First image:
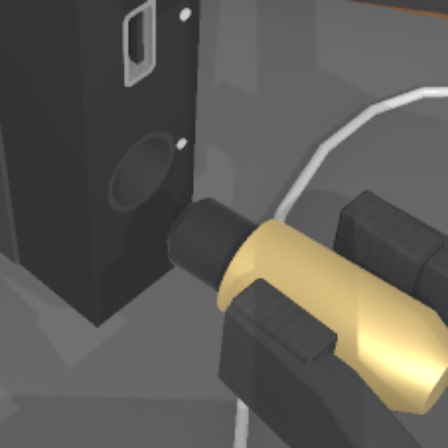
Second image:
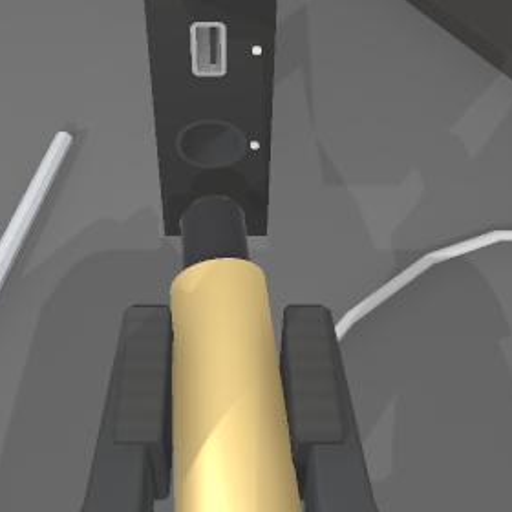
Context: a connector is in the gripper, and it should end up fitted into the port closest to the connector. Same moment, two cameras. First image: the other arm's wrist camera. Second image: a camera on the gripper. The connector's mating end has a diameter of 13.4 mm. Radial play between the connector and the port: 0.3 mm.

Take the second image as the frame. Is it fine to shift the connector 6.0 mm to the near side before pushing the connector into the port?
Not yet. Tilt the connector's back end 6 degrees left, pivoting on its tip. Then make that move, and guide it straight in.

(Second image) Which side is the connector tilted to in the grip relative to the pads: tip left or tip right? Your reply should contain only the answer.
left
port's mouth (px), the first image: (141, 171)
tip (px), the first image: (183, 225)
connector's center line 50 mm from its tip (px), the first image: (437, 380)
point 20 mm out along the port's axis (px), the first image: (226, 232)
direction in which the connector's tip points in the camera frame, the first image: [-0.75, -0.51, 0.42]
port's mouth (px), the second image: (211, 144)
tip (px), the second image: (211, 208)
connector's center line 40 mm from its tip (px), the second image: (236, 495)
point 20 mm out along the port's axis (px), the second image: (209, 241)
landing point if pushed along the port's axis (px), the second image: (212, 162)
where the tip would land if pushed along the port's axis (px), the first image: (142, 195)

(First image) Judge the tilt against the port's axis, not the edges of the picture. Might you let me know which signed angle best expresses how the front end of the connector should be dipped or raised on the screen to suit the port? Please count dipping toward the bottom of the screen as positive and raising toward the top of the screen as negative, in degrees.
-4°

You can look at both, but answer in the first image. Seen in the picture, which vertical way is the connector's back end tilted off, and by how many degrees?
Up, 4°
